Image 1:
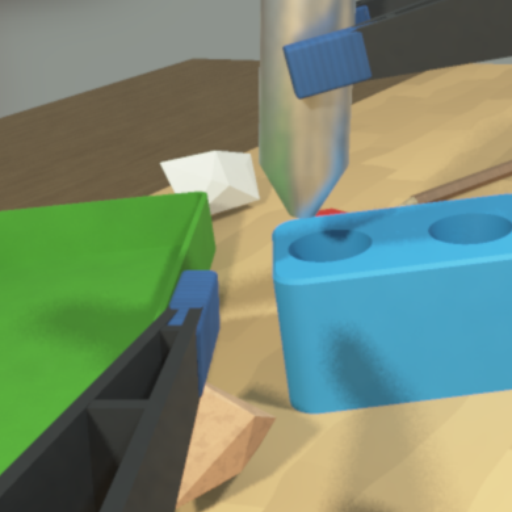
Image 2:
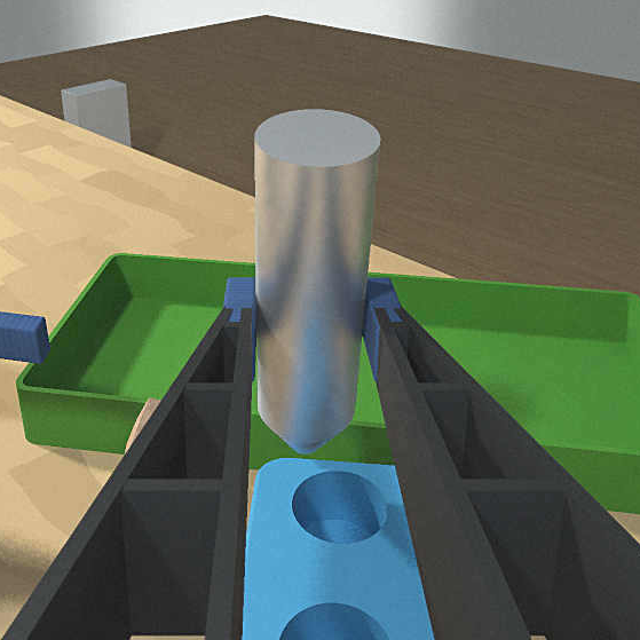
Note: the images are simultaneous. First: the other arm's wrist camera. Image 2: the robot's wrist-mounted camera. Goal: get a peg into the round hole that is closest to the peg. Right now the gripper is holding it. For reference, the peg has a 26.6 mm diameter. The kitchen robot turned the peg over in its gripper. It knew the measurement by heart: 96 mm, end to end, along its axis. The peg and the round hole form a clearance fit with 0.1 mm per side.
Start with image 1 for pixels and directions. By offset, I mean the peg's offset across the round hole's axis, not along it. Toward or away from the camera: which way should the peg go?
Away from the camera
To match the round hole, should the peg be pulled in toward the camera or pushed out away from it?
Pushed out
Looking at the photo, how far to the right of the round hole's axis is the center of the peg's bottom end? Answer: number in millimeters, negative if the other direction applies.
-7.3
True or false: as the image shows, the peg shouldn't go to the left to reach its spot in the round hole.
True
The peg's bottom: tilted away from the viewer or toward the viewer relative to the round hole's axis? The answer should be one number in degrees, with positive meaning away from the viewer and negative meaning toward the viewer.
-1
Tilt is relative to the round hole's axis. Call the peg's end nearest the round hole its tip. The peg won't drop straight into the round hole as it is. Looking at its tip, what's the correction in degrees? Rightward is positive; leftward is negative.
+8°
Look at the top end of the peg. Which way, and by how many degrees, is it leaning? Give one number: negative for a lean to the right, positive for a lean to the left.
-8°
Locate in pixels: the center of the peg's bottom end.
(302, 213)
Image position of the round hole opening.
(330, 245)
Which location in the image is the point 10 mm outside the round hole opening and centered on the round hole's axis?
(326, 215)
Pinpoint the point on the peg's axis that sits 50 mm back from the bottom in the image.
(307, 46)
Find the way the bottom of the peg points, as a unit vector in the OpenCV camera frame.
[-0.03, 0.95, 0.32]
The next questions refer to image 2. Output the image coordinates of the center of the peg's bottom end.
(304, 442)
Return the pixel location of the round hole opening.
(339, 505)
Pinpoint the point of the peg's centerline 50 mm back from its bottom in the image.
(310, 305)
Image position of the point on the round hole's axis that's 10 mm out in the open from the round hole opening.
(340, 478)
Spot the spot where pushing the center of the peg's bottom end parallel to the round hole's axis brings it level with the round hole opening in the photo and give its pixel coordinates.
(303, 483)
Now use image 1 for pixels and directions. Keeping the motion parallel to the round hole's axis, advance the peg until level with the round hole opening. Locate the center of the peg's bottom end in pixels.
(308, 260)
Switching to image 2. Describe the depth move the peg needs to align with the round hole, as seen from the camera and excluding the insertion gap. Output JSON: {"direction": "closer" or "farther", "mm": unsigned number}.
{"direction": "closer", "mm": 7.5}
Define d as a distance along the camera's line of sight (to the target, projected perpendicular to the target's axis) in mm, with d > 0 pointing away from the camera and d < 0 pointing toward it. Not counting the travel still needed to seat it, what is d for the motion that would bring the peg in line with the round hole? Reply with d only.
-7.5
